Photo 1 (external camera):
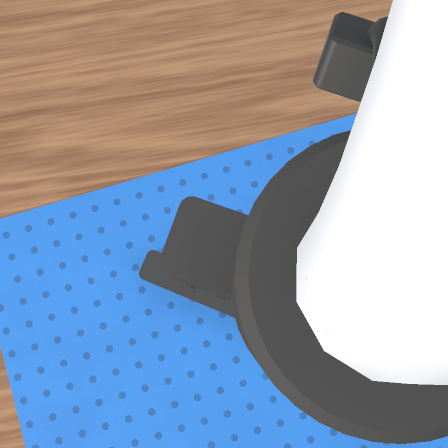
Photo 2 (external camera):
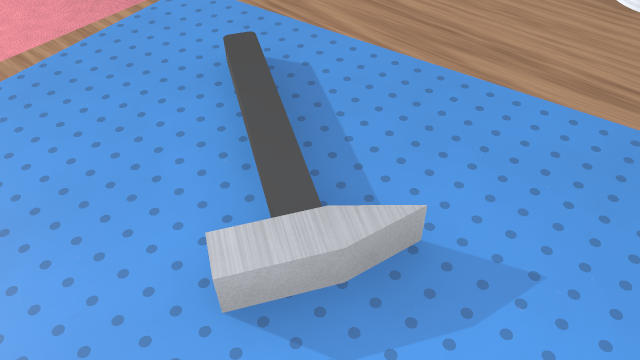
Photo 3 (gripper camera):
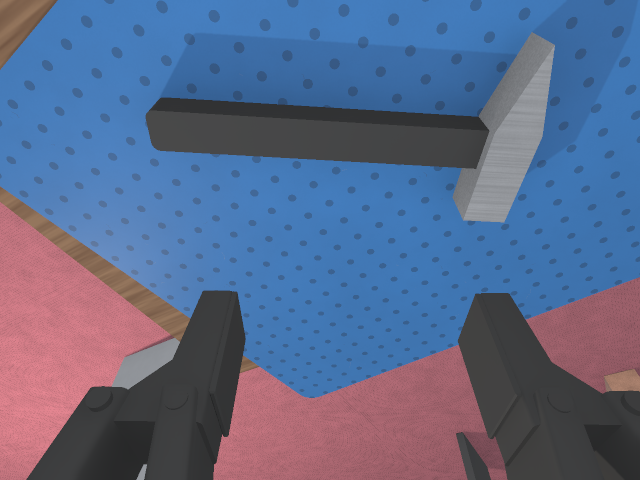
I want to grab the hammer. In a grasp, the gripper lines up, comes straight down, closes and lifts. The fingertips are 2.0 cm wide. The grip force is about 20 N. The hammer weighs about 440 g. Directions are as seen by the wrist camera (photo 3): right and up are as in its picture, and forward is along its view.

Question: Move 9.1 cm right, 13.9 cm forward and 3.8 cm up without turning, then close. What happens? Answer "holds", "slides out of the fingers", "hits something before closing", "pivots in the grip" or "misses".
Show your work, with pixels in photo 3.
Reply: Open fingertips: (431, 213) and (529, 214)
Their height above the table: 1.7 cm
Way in: clear.
The fingers overlap it by 0.9 cm from their tips.
Width at the pads: 2.5 cm
Once gripped, the pads press on it head-on.
Weight: about 440 g
Center of mass: (479, 150), 3.9 cm horizontally from the middle of where it's gripped
The pads can hold that.
Answer: holds
